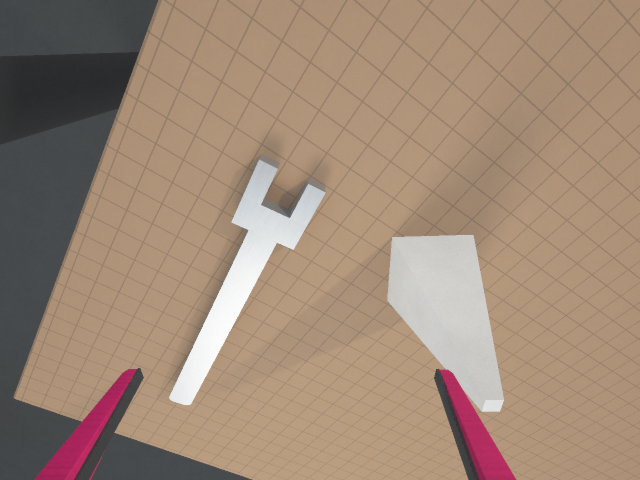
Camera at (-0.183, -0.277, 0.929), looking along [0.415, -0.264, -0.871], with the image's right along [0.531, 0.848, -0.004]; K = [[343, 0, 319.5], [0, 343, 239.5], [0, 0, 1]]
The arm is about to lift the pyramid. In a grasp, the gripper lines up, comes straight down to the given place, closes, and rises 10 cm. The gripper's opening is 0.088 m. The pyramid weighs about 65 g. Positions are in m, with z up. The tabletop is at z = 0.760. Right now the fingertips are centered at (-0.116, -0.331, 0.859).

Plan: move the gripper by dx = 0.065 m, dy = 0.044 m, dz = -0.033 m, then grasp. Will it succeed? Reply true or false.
true

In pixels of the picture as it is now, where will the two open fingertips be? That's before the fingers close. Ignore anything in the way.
(362, 360) and (568, 360)

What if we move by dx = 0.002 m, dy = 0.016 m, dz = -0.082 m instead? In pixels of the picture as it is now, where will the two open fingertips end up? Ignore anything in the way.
(243, 227) and (419, 227)

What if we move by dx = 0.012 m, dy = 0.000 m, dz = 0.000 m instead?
(170, 394) and (449, 395)
